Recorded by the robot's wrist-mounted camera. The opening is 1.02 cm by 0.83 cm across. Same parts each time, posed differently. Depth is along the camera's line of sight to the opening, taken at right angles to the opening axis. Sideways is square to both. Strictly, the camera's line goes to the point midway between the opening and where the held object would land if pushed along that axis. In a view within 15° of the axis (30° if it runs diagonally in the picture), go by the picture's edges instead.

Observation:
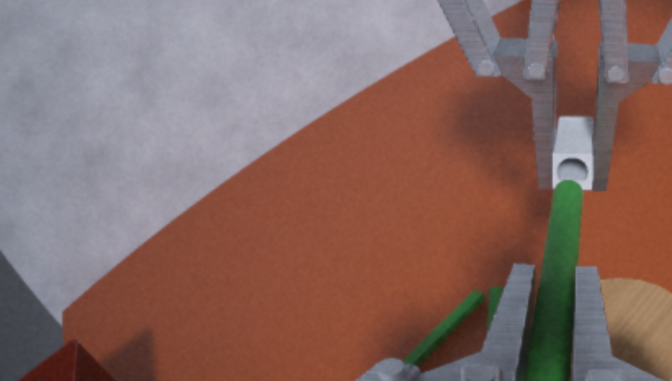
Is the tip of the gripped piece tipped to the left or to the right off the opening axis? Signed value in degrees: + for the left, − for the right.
-1
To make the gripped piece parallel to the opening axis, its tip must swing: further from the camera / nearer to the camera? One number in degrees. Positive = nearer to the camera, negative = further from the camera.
-2
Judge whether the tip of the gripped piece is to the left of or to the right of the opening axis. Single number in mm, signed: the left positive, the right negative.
+1
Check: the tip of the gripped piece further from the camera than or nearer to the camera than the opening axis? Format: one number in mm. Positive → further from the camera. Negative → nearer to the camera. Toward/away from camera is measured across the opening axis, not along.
+1

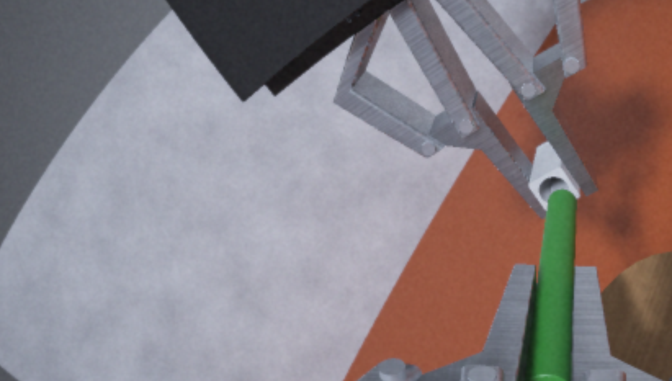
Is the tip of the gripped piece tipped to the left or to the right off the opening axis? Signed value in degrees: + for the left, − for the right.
0
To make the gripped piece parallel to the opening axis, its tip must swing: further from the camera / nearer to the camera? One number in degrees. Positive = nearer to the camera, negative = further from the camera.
0
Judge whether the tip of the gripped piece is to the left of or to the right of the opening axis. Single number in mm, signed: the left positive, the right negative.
-3
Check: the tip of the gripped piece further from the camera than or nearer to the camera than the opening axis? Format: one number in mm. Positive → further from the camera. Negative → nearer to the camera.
-3

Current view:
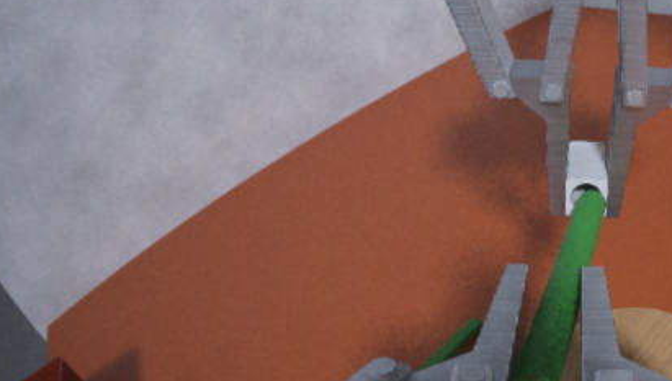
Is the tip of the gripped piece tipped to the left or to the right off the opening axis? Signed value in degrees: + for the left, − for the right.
-9
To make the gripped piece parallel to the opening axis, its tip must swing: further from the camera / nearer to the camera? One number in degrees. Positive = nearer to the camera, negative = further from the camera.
0
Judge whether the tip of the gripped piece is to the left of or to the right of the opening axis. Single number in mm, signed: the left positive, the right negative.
-2
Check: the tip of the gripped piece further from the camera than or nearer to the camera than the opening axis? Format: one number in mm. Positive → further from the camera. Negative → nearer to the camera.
0

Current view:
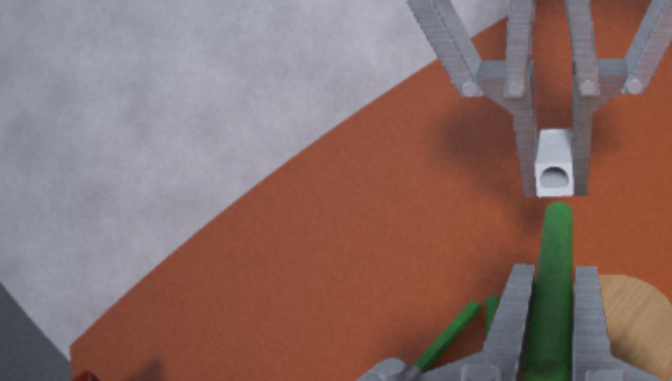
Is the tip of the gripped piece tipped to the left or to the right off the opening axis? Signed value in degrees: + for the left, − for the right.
-1
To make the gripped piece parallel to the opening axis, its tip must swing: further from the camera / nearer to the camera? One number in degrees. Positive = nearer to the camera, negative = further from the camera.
+6
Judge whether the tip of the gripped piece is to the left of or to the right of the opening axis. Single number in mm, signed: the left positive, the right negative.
-2
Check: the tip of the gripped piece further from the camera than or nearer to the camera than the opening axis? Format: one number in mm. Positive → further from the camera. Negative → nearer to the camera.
0

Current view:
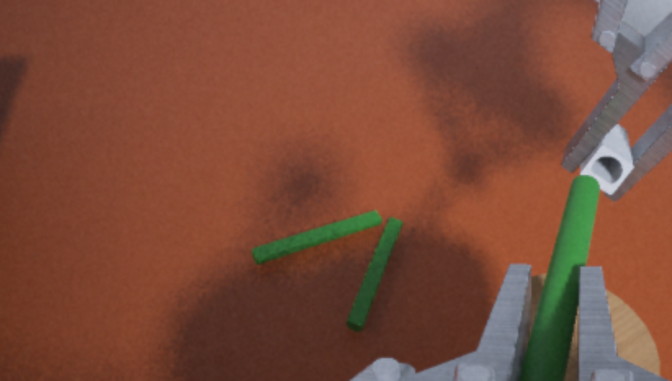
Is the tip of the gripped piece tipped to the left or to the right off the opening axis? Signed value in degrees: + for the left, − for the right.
-7
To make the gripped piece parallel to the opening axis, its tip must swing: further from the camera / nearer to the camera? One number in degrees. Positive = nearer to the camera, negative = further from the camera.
-7
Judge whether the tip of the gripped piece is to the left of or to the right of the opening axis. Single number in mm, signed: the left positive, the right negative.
+7
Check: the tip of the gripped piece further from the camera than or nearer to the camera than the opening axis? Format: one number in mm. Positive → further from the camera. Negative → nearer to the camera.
0

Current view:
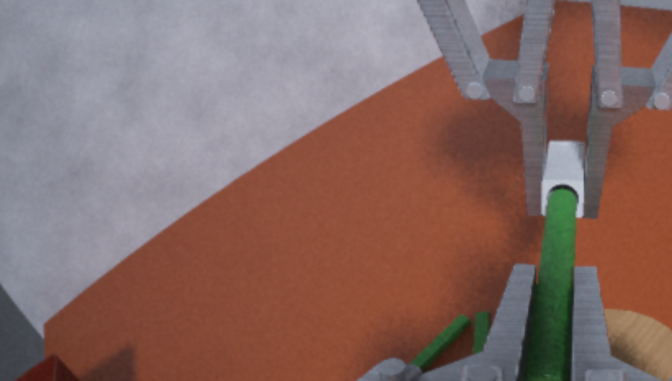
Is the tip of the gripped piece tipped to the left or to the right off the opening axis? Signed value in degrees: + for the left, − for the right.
0
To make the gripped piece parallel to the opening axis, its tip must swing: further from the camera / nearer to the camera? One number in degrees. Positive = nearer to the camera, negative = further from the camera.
0
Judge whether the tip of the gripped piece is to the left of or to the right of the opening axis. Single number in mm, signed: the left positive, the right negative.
0
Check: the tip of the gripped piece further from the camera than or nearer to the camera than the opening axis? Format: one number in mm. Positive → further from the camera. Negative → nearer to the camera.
0

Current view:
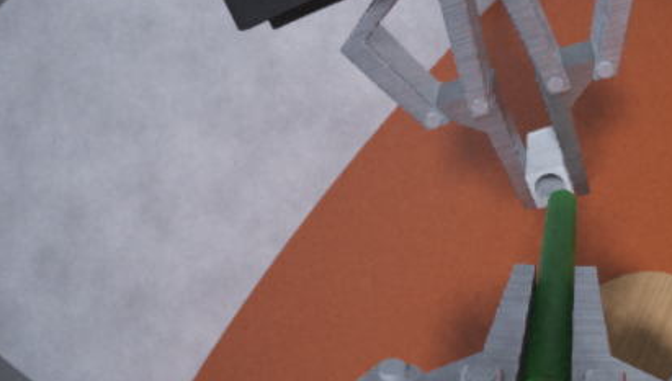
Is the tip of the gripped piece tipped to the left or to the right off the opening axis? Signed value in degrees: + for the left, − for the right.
-4
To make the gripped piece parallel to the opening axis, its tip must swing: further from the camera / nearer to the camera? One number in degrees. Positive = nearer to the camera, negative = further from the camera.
+4
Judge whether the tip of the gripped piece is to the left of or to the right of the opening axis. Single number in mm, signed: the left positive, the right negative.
-4
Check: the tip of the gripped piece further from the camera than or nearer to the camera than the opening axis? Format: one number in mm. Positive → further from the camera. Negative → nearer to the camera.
0

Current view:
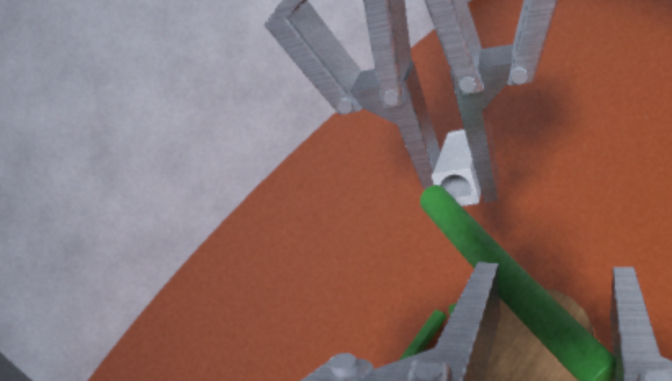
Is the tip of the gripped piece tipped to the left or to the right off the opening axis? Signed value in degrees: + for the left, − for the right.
+33
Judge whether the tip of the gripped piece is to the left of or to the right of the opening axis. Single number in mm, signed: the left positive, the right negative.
+6
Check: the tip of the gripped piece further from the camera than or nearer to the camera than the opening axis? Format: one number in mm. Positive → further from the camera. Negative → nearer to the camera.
-2
